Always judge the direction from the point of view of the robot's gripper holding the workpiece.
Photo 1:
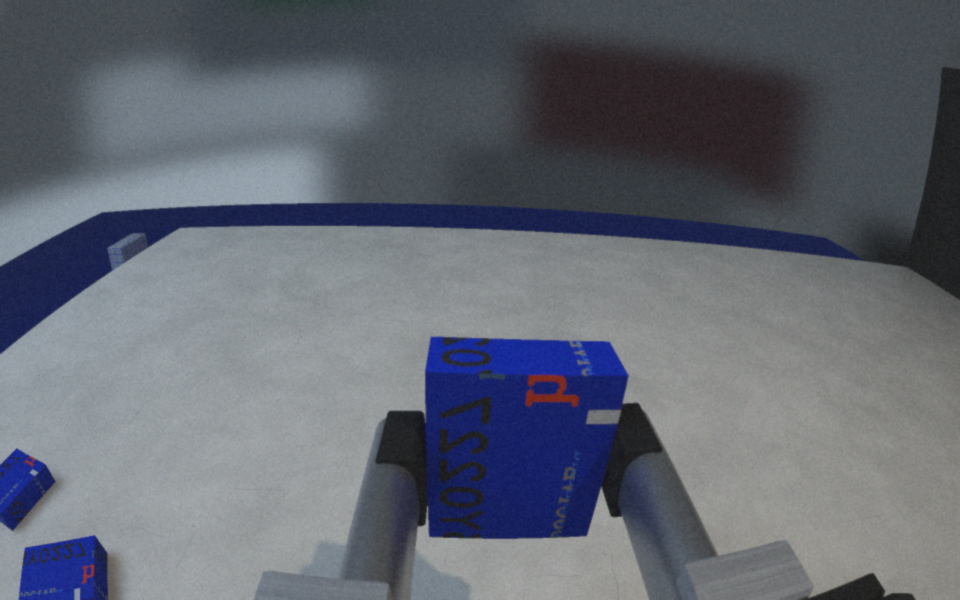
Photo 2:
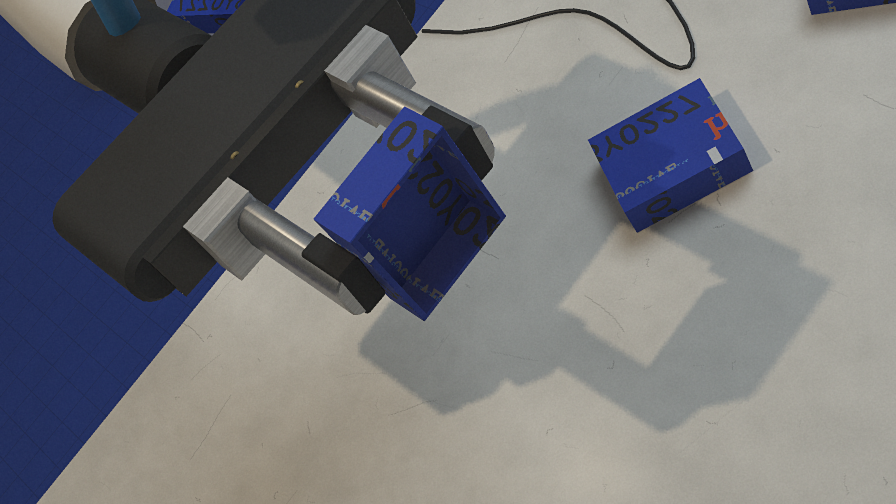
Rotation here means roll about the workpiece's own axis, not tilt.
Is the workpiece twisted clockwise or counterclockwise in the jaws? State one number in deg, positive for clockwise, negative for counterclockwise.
3
